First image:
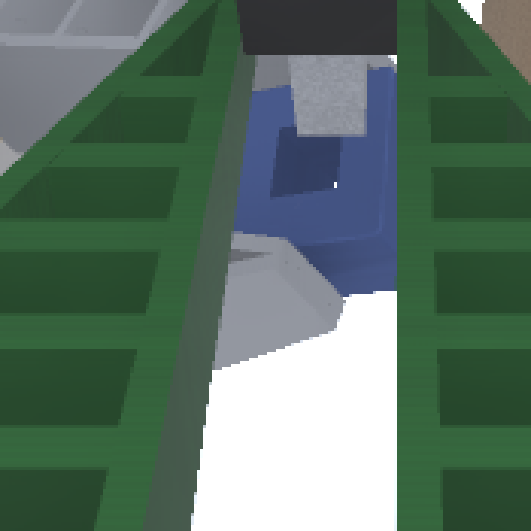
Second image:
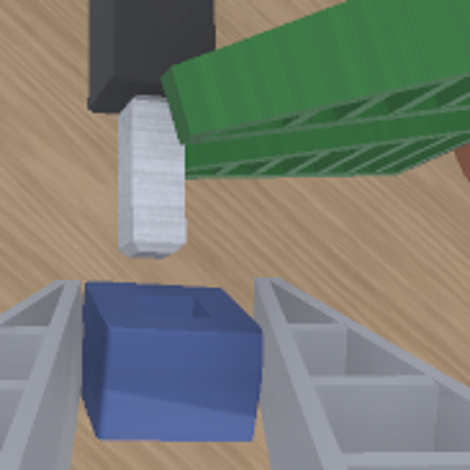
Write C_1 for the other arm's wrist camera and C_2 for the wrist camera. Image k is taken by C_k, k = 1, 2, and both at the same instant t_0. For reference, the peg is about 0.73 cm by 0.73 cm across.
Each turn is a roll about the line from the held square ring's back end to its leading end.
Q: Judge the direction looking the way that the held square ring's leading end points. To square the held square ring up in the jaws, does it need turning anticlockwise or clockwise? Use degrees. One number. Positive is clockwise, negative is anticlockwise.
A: -14
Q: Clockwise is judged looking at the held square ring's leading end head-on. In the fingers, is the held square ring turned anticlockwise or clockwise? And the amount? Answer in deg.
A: 14 deg anticlockwise
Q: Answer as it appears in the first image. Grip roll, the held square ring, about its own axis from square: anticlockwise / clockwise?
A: anticlockwise
